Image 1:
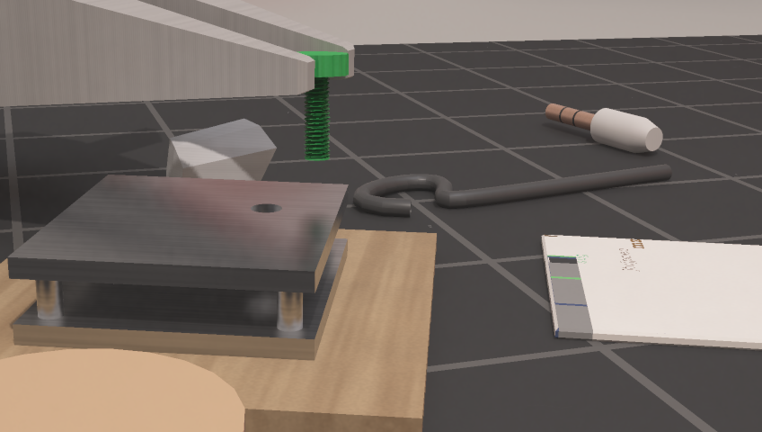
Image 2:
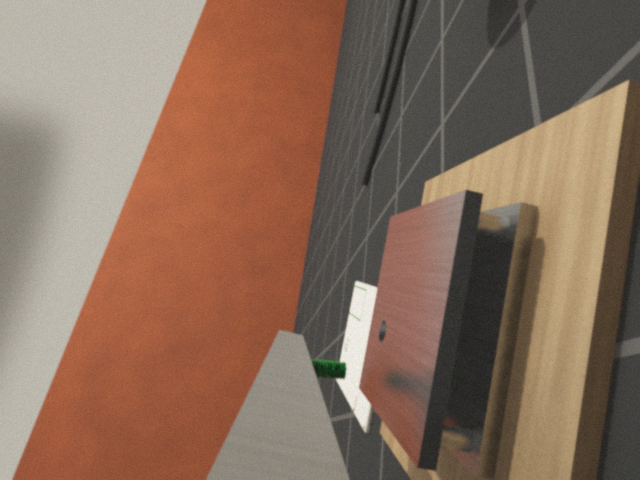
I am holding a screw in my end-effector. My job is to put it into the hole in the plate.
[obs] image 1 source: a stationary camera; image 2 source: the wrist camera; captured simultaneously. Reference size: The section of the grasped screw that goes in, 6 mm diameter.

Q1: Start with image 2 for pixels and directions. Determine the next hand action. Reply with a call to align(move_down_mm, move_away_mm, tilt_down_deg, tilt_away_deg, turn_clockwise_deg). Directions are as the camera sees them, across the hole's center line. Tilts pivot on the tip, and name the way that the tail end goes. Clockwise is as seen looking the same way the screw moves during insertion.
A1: align(-14.3, -11.5, -5, 0, 0)
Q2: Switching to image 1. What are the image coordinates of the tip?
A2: (317, 159)
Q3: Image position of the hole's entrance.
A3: (266, 208)
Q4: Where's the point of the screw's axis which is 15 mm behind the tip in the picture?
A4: (316, 93)
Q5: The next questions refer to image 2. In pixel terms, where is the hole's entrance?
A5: (382, 331)
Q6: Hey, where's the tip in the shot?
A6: (344, 370)
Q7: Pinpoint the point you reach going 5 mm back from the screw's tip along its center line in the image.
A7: (330, 369)
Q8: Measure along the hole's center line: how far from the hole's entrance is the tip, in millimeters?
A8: 7 mm
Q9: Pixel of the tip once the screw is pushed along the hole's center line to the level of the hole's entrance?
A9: (366, 374)
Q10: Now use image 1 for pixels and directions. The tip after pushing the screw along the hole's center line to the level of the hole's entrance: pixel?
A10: (316, 190)
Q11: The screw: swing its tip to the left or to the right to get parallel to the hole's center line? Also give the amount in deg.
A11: 0.4° left
